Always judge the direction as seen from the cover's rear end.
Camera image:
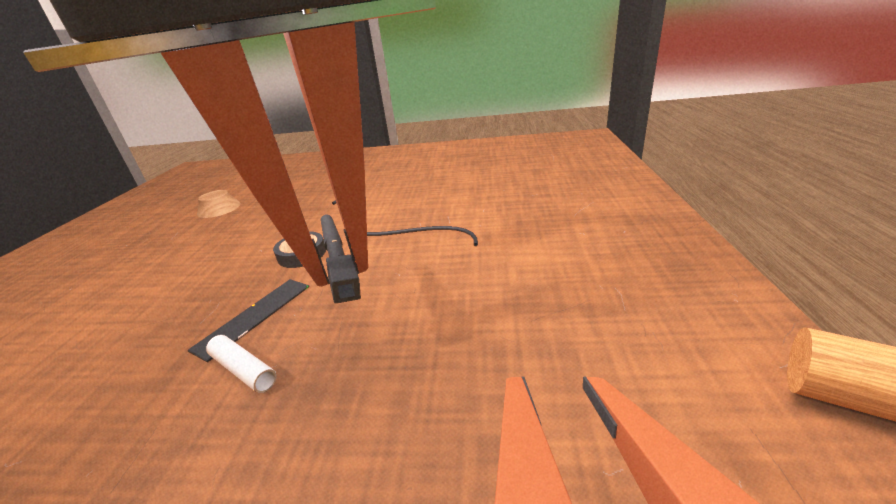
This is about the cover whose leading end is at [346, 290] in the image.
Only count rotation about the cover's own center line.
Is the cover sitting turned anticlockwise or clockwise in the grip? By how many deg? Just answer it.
10.2 deg anticlockwise
